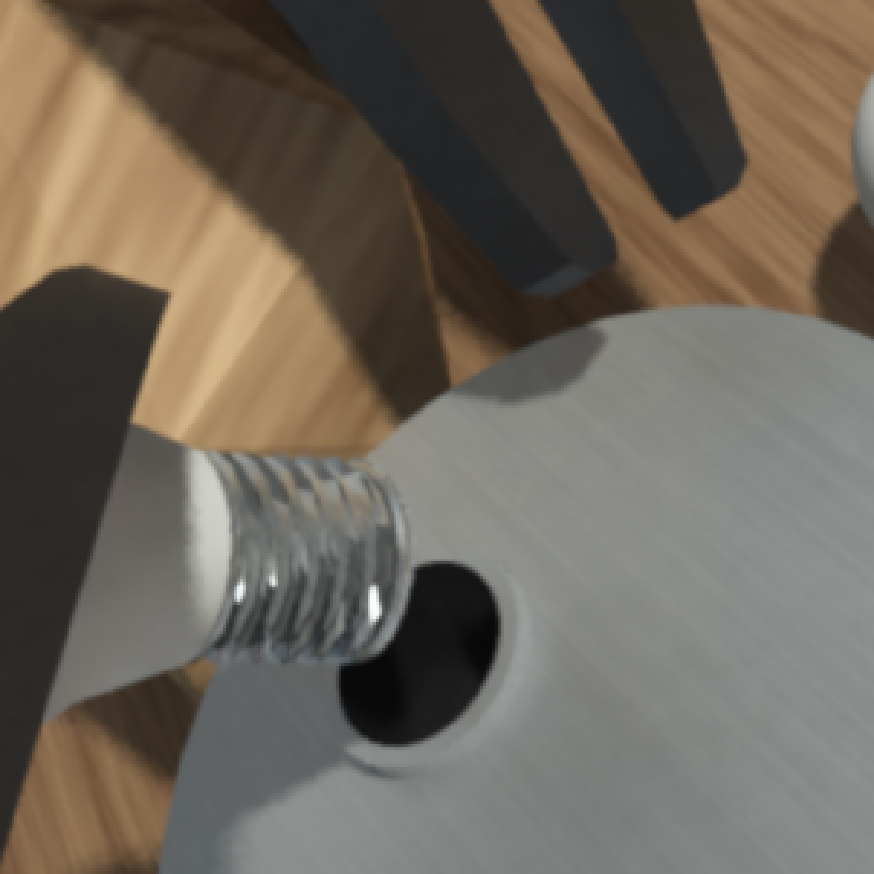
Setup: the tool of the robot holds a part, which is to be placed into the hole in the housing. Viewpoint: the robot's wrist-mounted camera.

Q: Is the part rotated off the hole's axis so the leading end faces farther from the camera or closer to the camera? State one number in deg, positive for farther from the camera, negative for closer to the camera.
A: -7

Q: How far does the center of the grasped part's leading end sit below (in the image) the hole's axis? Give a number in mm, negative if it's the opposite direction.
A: -3.5

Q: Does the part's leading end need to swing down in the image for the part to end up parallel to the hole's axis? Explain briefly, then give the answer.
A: Leading end at (361, 561)
20 mm back along its center line: (142, 554)
If it were straight, that would be at (208, 449)
The difference has a component of 123.6 px down in the image
At about 13.21 px/mm, that's 123.6 / 13.21 = 9.4 mm
Its rear end leans asin(9.4 / 20) = 28° that way, so its leading end points up in the image
Final answer: Yes

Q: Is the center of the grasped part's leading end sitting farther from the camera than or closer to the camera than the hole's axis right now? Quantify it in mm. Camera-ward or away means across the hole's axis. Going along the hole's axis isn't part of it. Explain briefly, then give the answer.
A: Leading end at (361, 561), hole at (417, 651)
Gap along the axis ≈ 14.3 mm
Pushed straight in, it lands at (457, 631)
Its miss has a component of 21.6 px closer to the camera
Scale that way ≈ 8.27 px/mm
Offset = 21.6 / 8.27 = 2.6 mm
Final answer: Closer, 2.6 mm
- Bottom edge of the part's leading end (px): (342, 649)
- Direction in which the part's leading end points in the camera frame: [0.82, 0.11, 0.56]
